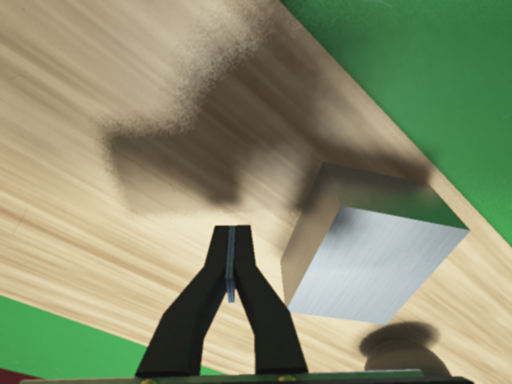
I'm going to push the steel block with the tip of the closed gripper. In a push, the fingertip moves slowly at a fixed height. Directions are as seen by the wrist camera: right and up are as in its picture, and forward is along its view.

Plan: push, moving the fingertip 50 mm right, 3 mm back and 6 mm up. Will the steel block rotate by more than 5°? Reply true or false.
true
